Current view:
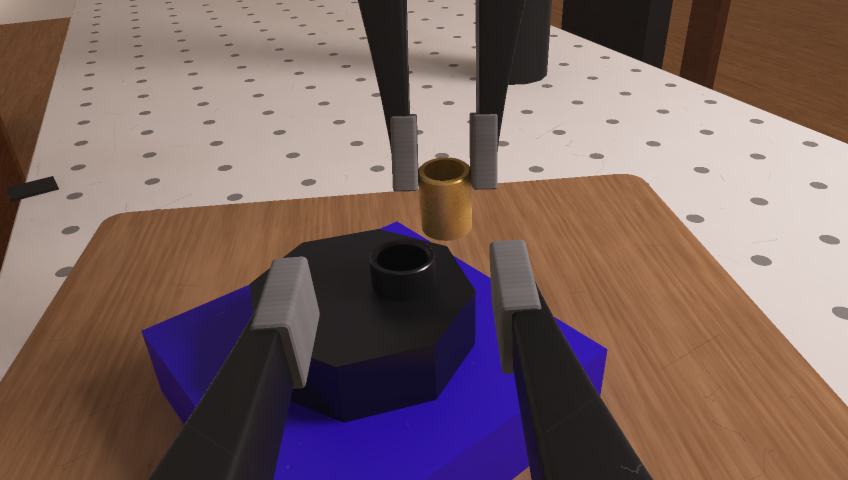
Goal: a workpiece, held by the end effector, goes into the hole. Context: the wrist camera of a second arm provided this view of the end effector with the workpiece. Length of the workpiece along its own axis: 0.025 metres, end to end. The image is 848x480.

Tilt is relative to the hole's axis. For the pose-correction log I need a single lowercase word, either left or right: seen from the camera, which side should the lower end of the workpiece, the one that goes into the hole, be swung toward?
left
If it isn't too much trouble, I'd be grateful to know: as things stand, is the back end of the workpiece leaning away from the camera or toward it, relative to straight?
Toward
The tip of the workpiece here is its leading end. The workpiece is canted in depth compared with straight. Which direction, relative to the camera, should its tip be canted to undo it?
Toward the camera
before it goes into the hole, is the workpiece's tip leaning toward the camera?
no
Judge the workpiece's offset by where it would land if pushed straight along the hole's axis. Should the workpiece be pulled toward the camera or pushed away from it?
pulled
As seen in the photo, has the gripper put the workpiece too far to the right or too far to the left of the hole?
It has put it too far to the right.
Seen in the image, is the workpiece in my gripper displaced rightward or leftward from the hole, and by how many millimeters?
Rightward, 18 mm
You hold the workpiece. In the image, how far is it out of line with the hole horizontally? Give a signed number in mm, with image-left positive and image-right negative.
-18 mm
